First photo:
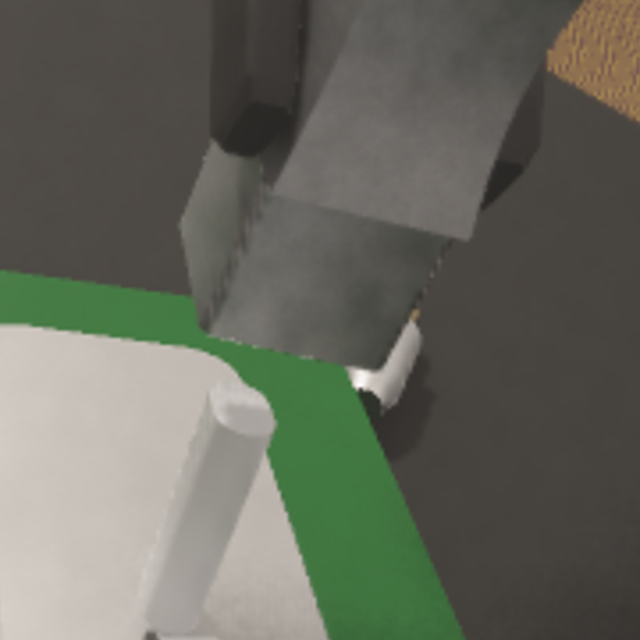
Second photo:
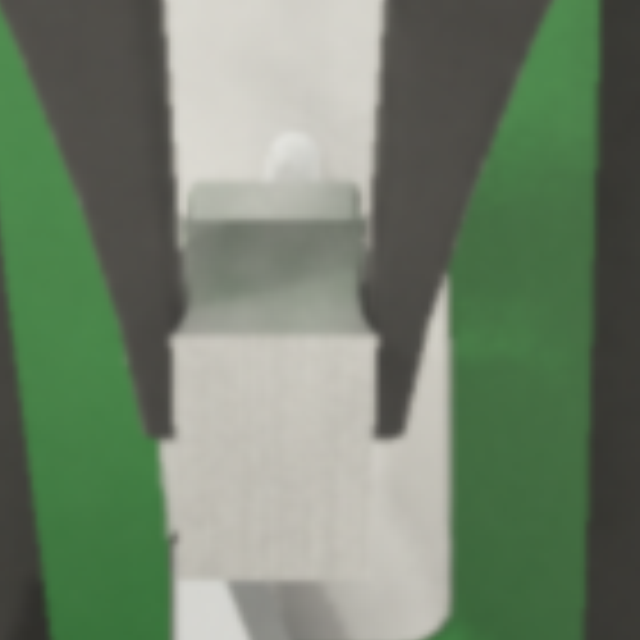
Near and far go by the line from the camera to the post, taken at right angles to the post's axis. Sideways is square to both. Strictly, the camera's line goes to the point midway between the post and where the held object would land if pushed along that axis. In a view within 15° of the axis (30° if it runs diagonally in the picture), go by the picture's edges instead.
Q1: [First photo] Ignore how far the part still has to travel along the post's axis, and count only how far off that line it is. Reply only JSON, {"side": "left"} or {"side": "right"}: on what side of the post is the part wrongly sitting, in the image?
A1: {"side": "left"}

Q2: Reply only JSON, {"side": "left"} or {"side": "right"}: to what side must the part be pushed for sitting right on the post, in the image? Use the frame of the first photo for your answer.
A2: {"side": "right"}

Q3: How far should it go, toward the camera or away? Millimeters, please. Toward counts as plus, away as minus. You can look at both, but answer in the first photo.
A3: +2 mm

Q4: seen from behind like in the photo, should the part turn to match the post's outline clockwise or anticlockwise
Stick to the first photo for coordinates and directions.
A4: anticlockwise

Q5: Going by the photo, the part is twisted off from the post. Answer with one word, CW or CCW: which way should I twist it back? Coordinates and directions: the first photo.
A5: CCW

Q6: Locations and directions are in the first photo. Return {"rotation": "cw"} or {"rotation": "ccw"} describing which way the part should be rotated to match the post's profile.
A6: {"rotation": "ccw"}

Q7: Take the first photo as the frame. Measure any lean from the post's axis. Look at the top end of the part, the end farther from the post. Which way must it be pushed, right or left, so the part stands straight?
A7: Left
